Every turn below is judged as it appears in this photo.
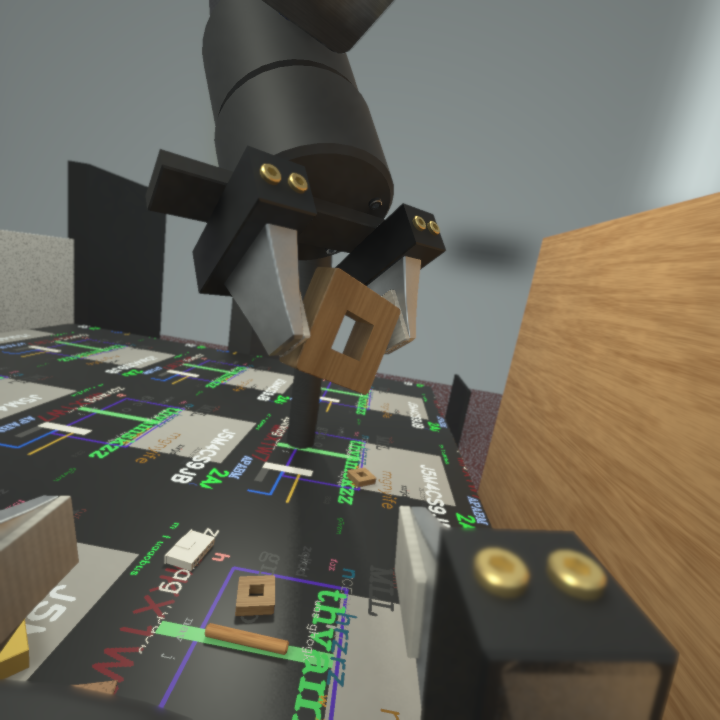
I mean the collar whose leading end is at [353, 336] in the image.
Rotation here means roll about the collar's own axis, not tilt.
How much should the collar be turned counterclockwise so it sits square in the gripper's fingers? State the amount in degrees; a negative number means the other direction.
+20
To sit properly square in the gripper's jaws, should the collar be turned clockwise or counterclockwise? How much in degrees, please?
20° counterclockwise
